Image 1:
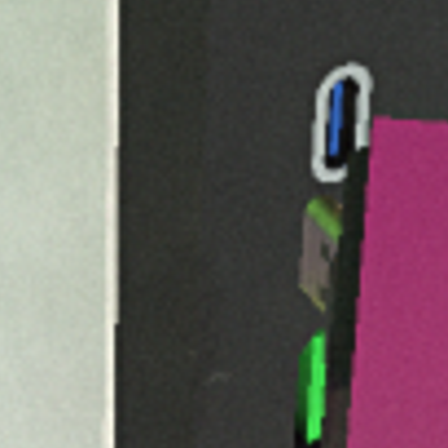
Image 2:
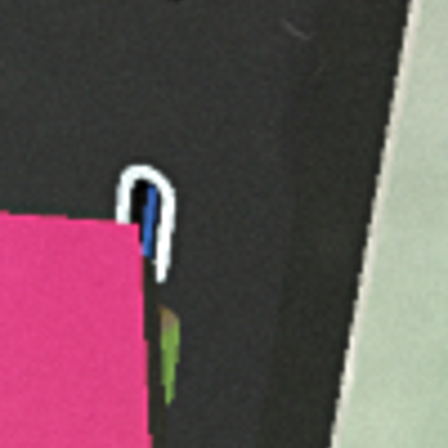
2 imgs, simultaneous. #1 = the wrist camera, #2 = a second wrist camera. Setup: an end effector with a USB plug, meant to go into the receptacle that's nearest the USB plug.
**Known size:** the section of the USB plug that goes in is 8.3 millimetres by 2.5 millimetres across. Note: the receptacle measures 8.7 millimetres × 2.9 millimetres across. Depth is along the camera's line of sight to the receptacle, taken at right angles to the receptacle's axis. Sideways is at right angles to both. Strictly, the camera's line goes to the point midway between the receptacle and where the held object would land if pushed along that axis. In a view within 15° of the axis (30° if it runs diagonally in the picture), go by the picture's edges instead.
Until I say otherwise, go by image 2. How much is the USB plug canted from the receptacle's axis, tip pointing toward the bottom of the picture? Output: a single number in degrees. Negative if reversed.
-1
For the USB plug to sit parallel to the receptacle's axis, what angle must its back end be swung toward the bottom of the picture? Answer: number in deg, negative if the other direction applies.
-1
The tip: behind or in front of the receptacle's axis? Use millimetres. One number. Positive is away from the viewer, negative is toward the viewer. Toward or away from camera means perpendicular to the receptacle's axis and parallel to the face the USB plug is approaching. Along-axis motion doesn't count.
-5.1
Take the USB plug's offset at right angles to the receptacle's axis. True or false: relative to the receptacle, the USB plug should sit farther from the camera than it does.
True
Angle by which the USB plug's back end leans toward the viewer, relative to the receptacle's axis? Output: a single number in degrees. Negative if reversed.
0
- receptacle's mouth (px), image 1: (341, 123)
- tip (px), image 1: (315, 241)
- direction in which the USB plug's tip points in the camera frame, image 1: [-0.53, -0.38, 0.76]
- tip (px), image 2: (162, 354)
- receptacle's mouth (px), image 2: (143, 226)
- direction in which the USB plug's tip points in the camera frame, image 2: [0.59, -0.30, 0.75]
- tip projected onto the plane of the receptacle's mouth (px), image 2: (249, 278)
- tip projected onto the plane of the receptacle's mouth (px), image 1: (235, 153)
